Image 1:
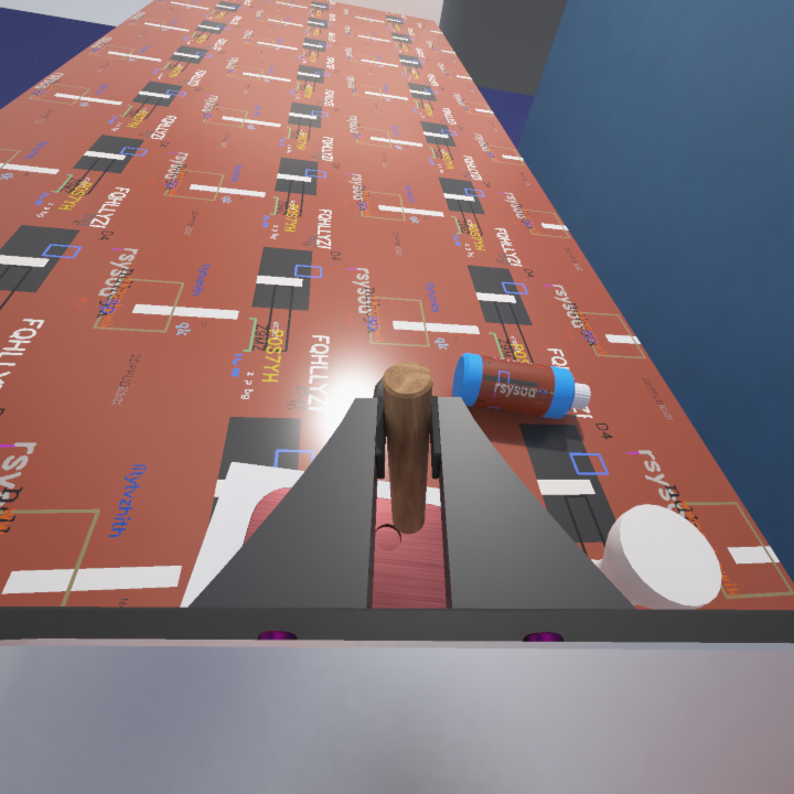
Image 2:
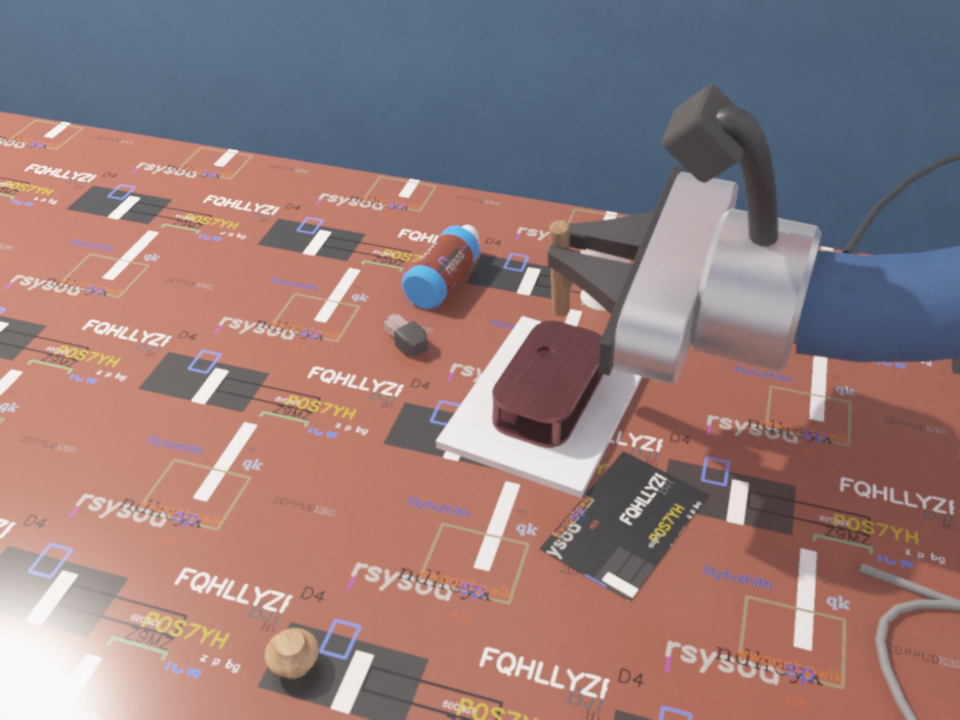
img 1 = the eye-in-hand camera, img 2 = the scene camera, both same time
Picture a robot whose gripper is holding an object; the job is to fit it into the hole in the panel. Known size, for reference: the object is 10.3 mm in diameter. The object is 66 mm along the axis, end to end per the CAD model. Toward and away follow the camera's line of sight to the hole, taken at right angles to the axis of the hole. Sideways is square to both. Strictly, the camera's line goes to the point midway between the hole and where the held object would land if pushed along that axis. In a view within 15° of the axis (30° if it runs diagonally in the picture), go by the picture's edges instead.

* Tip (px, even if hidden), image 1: [408, 519]
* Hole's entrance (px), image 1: [387, 537]
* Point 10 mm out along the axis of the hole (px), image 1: [391, 526]
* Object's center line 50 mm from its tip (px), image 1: [407, 424]
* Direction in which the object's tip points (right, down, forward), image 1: [0.02, 0.65, 0.76]
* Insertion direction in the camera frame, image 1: [-0.16, 0.64, 0.76]
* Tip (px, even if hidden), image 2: [561, 310]
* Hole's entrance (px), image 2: [545, 352]
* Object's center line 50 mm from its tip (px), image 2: [559, 248]
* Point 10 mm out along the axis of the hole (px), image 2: [546, 339]
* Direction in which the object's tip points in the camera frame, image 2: [0.07, 0.63, 0.77]
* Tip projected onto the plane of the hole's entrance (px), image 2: [558, 352]
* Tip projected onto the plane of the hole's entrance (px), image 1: [393, 555]
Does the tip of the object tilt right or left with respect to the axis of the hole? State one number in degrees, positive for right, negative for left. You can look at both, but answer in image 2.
3
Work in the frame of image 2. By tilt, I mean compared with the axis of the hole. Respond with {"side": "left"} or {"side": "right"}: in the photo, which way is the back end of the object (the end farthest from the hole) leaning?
{"side": "left"}
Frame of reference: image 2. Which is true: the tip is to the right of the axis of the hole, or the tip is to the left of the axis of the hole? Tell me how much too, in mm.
Right, 7.3 mm
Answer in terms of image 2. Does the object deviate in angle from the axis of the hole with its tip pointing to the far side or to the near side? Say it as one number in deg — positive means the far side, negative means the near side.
10
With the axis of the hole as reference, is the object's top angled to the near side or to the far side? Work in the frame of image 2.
Near side
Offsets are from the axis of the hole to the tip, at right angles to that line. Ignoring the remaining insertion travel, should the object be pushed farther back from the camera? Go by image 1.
Yes.
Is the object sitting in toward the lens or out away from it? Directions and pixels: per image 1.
in
